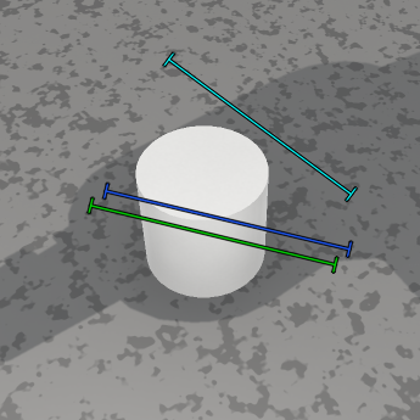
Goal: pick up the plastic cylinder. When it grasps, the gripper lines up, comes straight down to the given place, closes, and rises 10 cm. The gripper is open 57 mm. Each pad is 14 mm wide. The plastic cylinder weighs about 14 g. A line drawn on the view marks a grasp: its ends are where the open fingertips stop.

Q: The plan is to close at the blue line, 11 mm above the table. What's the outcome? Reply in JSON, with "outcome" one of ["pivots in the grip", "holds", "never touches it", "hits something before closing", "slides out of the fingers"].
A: {"outcome": "holds"}
